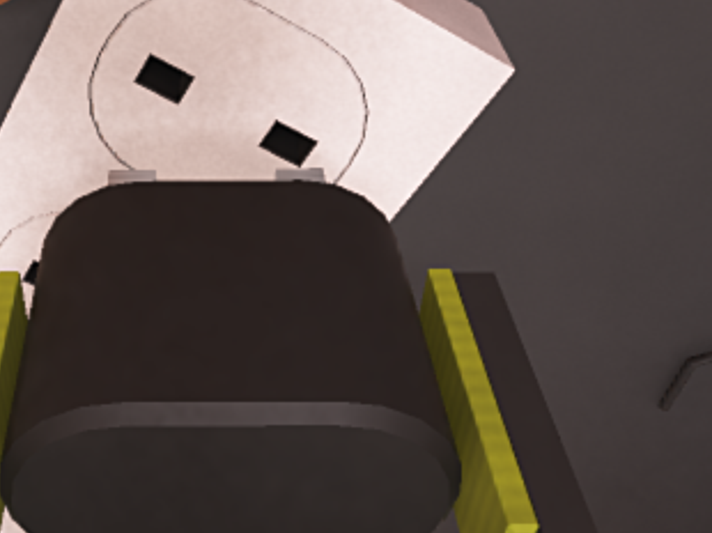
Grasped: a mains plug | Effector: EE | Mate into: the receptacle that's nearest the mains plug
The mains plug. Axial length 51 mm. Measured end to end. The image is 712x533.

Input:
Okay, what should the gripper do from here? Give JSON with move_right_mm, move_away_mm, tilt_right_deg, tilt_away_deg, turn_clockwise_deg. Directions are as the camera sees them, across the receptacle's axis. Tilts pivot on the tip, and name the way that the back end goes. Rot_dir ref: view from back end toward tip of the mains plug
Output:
{"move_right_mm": 1.1, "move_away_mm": 1.1, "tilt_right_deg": -4, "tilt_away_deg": -4, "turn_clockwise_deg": 29}
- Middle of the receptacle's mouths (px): (227, 112)
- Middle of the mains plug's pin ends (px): (215, 179)
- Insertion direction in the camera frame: [0.07, -0.56, 0.83]
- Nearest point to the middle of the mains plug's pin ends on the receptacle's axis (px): (222, 186)
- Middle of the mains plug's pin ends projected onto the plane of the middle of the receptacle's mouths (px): (220, 105)
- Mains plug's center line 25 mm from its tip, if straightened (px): (207, 295)
